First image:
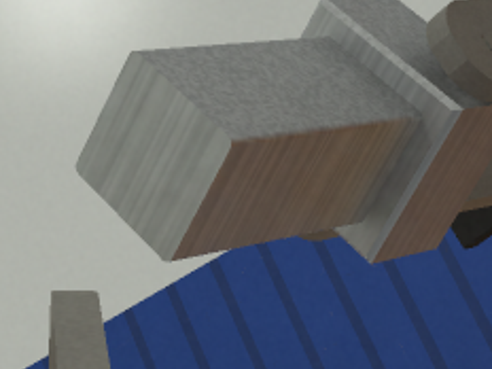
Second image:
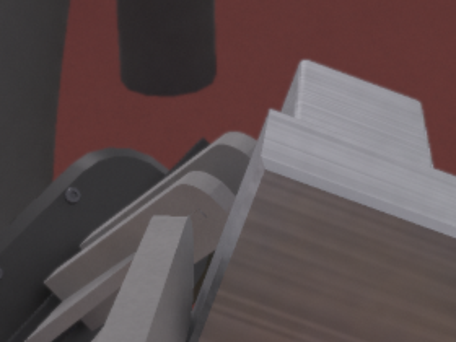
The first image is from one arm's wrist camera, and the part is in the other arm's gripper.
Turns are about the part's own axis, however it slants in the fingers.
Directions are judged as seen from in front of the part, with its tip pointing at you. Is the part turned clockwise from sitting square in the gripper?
No

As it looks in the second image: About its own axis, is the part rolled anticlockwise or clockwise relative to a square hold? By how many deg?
20 degrees clockwise

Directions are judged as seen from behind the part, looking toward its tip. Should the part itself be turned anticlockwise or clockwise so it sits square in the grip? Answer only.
Anticlockwise

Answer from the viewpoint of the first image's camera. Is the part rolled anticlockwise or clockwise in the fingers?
Anticlockwise
